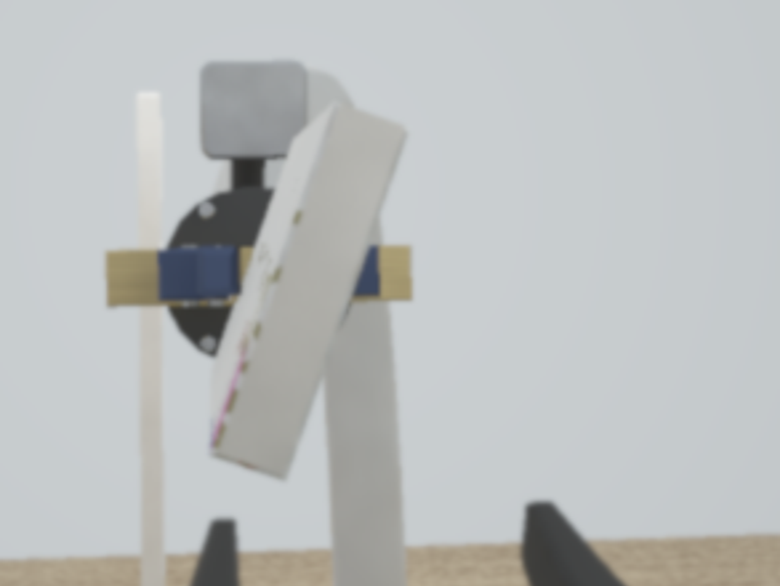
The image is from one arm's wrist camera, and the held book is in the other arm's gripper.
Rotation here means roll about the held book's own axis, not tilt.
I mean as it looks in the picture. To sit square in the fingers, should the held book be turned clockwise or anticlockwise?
Anticlockwise
